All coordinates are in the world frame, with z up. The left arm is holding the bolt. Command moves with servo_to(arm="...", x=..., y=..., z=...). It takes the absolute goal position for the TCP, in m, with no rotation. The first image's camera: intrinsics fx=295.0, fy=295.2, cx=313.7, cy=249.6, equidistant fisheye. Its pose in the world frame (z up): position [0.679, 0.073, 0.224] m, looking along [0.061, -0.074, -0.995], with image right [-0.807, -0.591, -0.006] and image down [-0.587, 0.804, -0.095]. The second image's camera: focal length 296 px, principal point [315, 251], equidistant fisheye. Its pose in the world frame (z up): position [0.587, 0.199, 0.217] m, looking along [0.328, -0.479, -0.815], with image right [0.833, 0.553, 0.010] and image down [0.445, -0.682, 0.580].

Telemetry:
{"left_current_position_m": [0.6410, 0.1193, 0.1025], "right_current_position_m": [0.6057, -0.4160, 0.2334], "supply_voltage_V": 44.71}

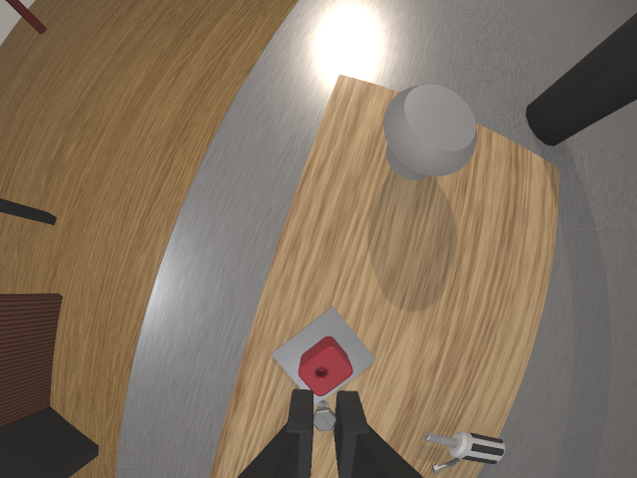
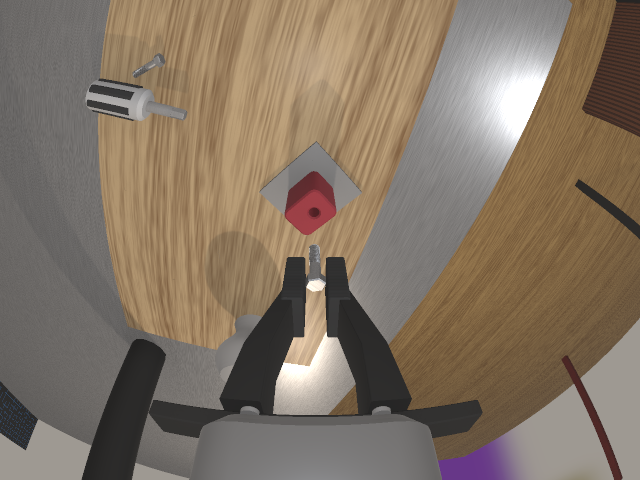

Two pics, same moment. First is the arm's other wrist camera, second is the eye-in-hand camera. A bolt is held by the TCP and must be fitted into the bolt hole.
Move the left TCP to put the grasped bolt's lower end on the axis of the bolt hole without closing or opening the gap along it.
servo_to(arm="left", x=0.6424, y=0.1173, z=0.1025)

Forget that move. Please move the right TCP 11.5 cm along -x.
servo_to(arm="right", x=0.4907, y=-0.4160, z=0.2334)
